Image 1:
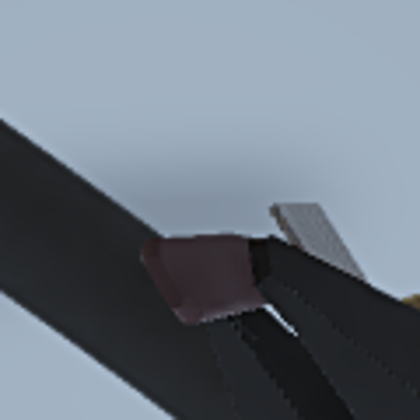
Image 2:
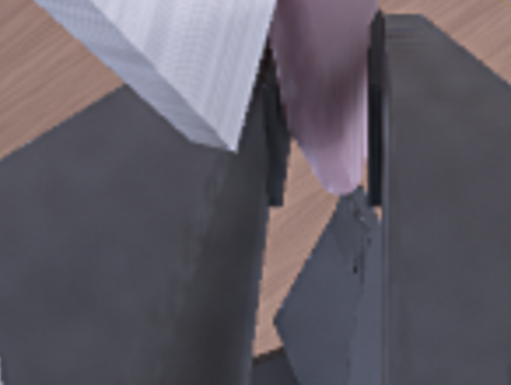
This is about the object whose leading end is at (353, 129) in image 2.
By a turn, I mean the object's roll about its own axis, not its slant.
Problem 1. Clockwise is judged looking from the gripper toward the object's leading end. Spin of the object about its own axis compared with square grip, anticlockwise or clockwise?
clockwise
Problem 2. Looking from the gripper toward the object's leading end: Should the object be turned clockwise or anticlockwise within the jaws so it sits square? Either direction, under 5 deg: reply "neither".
anticlockwise
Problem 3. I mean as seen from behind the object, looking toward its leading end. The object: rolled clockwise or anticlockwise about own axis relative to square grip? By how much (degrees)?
13.5 deg clockwise
